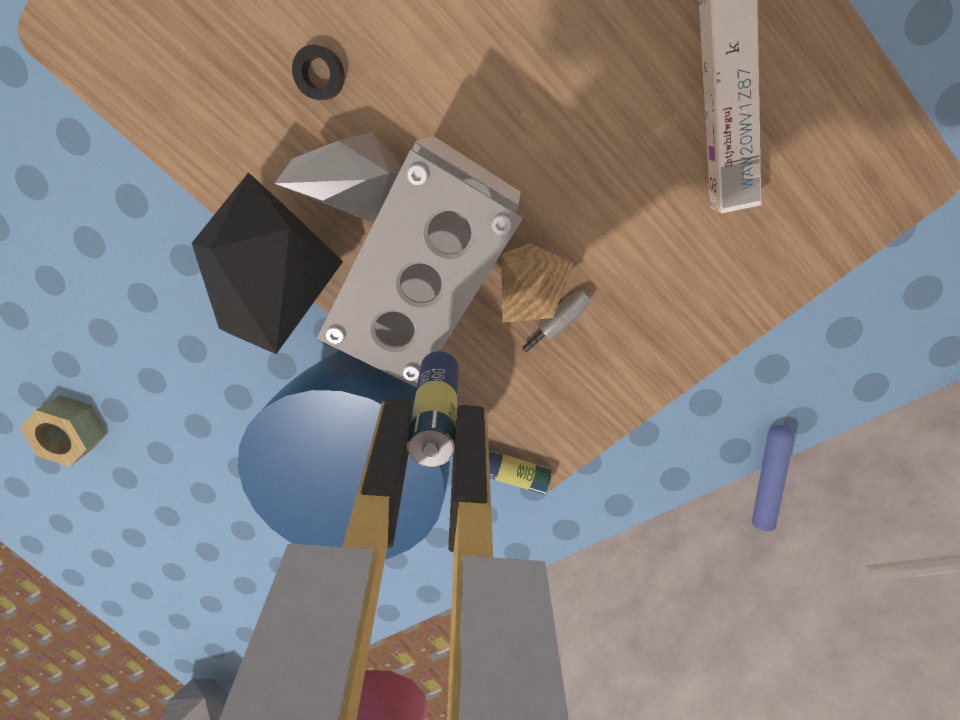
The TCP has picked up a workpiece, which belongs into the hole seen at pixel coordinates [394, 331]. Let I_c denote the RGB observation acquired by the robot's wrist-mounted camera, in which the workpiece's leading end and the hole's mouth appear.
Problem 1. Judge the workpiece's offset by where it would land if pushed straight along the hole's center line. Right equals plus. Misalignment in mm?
19.5 mm
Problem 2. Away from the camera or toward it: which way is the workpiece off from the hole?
away
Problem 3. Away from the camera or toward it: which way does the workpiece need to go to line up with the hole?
toward
